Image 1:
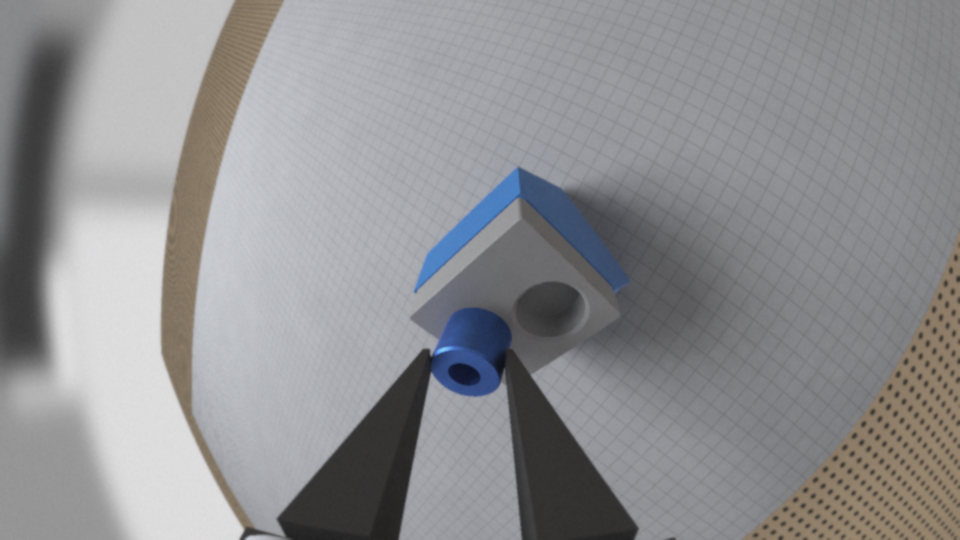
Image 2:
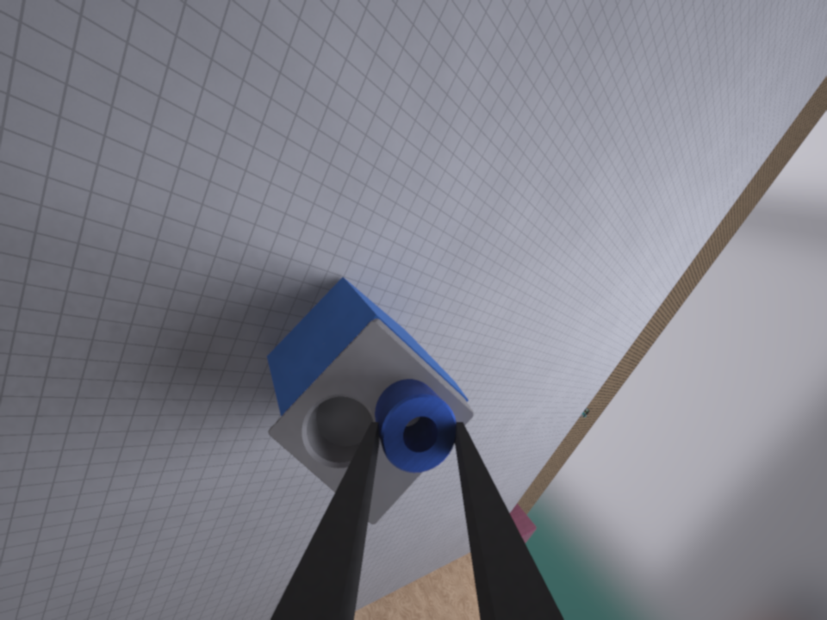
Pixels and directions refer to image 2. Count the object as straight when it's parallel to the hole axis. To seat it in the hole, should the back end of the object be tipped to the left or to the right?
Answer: left
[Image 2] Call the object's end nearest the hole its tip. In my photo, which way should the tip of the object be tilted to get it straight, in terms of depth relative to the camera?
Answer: Toward the camera
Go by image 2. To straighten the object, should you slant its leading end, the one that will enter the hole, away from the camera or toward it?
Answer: toward
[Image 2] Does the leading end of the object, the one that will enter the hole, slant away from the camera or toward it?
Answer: away
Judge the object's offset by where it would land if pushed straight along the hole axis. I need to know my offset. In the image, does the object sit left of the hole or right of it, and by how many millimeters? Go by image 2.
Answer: Right of it, 35 mm
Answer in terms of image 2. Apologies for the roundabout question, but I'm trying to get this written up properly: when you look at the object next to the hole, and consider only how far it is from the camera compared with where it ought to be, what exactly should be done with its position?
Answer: Move it farther from the camera
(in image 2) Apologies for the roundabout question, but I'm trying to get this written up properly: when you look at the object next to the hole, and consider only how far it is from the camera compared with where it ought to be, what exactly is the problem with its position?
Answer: It's too close to the camera
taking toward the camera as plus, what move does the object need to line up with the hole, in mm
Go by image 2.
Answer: -19 mm
